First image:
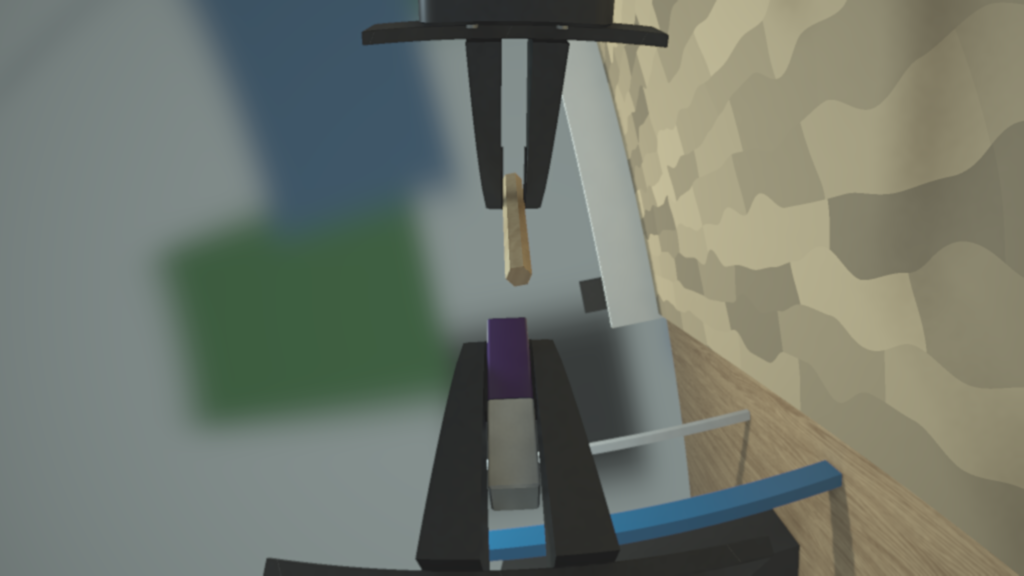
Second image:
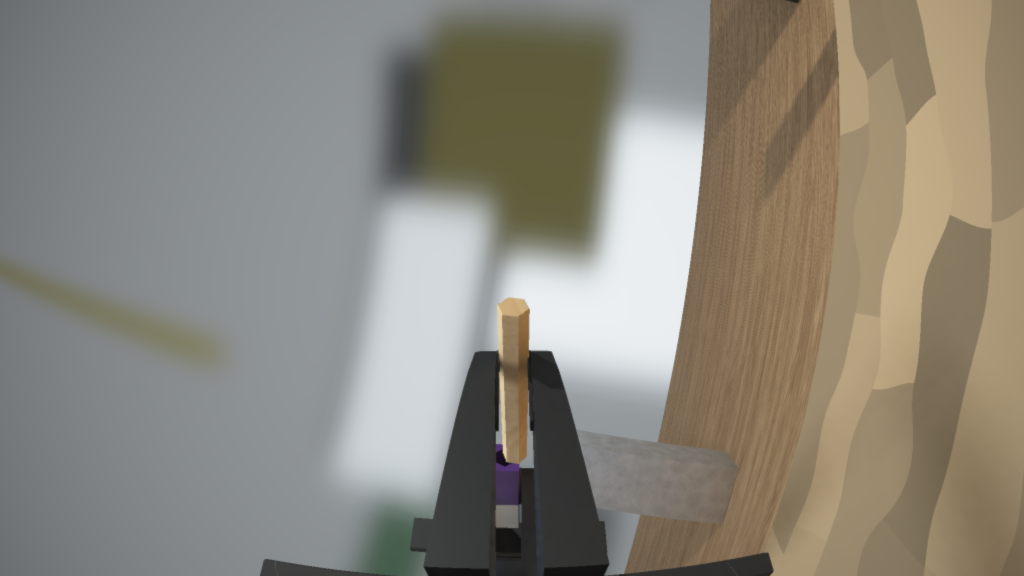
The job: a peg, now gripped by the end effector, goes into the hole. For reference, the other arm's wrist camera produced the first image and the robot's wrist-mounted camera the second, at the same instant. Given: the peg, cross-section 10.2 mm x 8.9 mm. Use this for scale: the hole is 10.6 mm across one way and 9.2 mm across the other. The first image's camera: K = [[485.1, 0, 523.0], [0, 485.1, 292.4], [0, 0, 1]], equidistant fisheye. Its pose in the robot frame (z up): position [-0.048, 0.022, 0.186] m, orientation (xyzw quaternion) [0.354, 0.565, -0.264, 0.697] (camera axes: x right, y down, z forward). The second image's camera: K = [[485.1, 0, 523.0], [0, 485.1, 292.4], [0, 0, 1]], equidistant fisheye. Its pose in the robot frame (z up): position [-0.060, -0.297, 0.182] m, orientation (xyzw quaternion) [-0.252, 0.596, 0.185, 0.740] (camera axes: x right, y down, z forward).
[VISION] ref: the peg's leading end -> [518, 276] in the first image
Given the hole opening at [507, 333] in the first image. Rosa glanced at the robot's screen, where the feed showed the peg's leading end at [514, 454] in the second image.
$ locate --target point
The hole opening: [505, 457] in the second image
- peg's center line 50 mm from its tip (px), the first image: [514, 210]
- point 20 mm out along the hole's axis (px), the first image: [506, 297]
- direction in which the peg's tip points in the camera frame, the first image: [0.05, 0.63, -0.77]
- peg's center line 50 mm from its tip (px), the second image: [513, 376]
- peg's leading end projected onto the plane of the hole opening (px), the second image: [515, 476]
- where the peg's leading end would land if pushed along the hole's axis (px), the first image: [521, 310]
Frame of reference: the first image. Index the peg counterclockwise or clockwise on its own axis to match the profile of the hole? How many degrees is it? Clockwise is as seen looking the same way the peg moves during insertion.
clockwise, 19°
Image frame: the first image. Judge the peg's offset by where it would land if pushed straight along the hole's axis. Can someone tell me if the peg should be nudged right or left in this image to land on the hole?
It should be nudged left.
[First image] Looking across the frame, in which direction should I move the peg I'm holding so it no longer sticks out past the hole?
To the left.
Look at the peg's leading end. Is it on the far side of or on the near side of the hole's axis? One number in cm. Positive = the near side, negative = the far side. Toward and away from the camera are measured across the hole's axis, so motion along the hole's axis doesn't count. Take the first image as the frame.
+1.1
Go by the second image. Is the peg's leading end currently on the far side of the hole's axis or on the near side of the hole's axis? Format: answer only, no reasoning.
near side
